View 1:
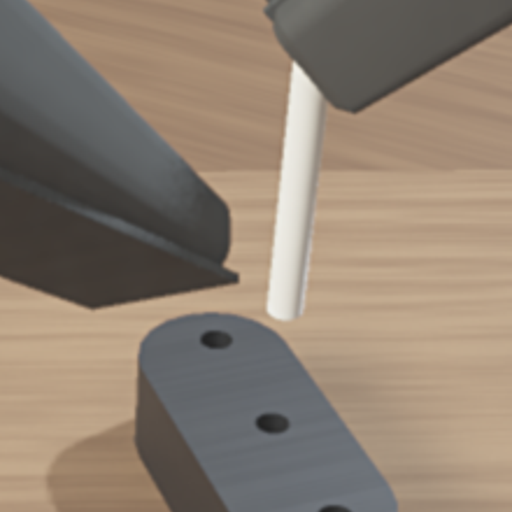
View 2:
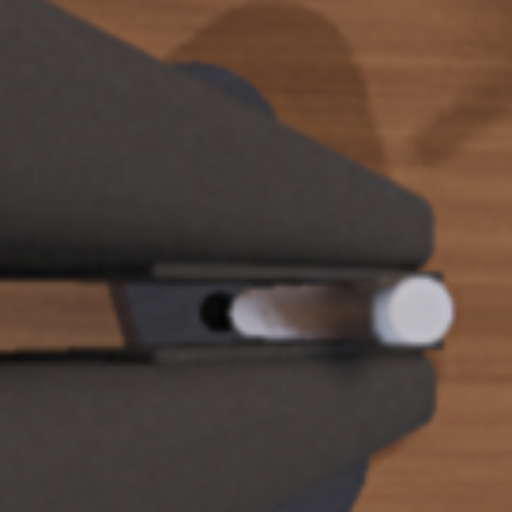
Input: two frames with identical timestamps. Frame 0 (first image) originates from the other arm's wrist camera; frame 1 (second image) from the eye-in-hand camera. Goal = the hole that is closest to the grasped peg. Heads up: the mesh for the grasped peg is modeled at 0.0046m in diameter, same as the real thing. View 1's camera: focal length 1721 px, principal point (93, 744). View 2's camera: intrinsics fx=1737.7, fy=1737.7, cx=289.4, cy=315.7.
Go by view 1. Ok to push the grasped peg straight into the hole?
Yes. It's lined up and straight, so slide it straight in.
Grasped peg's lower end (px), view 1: (285, 309)
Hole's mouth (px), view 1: (272, 423)
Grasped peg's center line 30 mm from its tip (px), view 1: (310, 93)
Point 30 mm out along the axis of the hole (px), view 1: (294, 231)
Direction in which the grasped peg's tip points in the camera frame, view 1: [-0.02, 0.67, 0.74]
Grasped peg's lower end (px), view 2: (254, 312)
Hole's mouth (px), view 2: (220, 312)
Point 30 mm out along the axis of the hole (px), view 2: (278, 313)
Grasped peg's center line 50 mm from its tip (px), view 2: (391, 311)
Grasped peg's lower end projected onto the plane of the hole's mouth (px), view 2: (220, 312)
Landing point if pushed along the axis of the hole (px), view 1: (272, 423)
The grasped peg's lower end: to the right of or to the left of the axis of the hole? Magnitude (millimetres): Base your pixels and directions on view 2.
0 mm
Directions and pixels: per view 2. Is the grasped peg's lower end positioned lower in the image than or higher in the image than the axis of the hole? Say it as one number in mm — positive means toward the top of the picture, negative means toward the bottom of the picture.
0
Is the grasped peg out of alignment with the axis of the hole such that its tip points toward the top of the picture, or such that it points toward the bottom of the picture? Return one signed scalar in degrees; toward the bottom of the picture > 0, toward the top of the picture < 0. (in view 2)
0
